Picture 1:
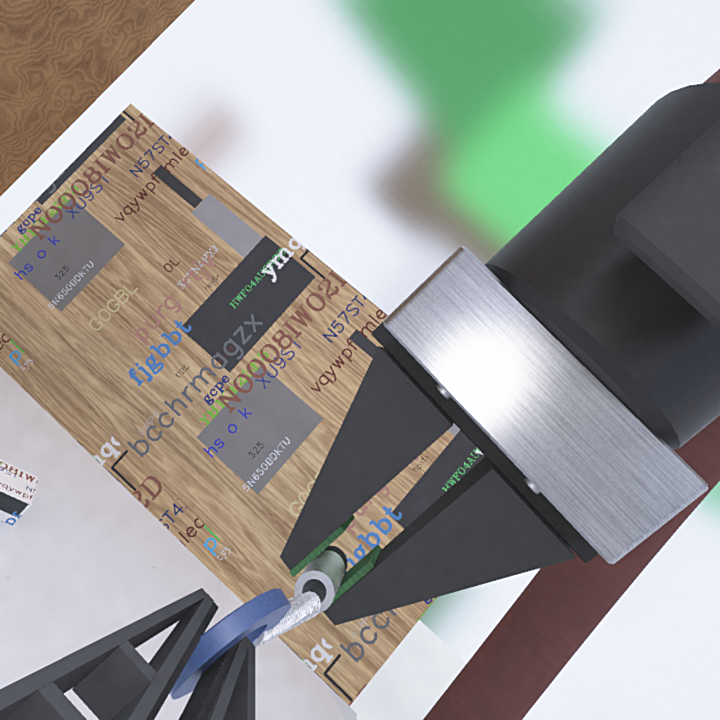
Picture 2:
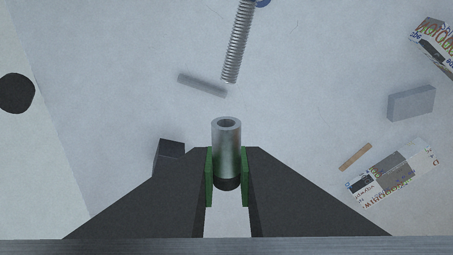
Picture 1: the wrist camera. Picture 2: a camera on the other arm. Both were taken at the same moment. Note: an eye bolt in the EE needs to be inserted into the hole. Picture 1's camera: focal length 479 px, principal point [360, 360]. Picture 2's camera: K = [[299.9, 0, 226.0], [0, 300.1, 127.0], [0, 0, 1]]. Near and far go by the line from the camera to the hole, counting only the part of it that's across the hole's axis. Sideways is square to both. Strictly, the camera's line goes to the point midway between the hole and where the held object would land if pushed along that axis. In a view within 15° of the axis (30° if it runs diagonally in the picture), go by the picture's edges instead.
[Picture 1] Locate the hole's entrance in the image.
[314, 591]
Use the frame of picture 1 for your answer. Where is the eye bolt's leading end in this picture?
[310, 604]
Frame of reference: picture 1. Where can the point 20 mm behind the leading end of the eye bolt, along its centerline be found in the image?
[274, 620]
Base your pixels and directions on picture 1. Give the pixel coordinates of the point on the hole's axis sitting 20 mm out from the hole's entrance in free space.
[297, 620]
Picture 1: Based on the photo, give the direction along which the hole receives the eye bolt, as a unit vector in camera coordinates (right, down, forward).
[0.11, 0.12, 0.99]
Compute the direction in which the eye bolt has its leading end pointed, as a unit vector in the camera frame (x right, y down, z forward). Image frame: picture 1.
[0.28, 0.29, 0.91]
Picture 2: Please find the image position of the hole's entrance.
[226, 122]
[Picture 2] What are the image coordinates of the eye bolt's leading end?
[227, 81]
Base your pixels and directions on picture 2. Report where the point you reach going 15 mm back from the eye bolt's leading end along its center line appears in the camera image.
[239, 37]
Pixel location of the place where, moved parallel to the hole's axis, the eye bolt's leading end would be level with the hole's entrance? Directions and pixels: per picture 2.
[227, 128]
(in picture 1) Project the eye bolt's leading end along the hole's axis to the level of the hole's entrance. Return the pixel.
[323, 580]
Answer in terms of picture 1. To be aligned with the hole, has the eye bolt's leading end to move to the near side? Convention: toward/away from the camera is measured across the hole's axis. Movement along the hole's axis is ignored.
no
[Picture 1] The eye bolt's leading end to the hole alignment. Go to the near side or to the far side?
far side
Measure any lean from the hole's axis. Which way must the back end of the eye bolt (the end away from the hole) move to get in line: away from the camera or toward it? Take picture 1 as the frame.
Away from the camera
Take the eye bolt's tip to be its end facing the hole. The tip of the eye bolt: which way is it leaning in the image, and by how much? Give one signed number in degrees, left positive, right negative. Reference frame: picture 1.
-14°
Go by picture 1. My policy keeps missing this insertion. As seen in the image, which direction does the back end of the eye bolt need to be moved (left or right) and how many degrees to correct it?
Right, 14 degrees
